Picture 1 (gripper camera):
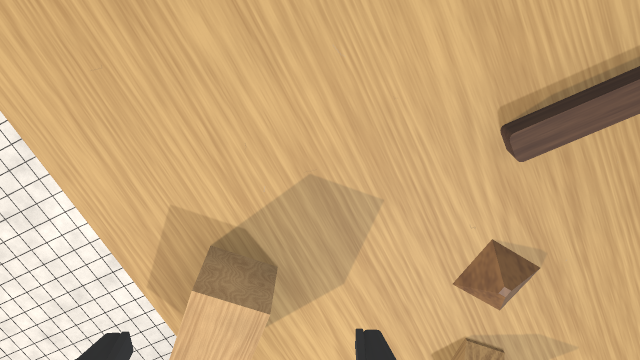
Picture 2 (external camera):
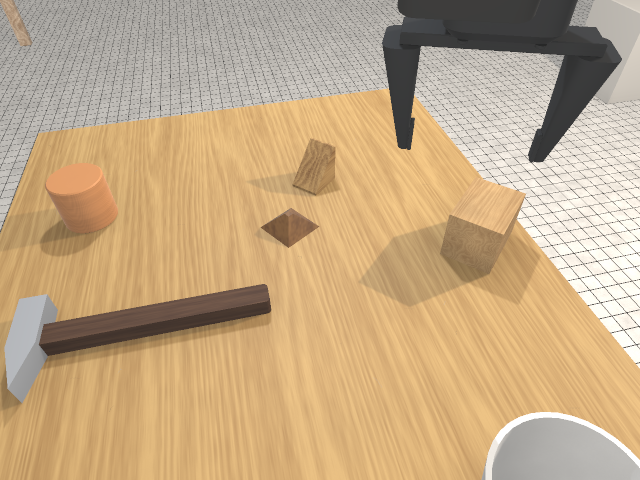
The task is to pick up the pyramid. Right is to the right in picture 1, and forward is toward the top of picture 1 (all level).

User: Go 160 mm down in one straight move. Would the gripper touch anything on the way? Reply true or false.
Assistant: false
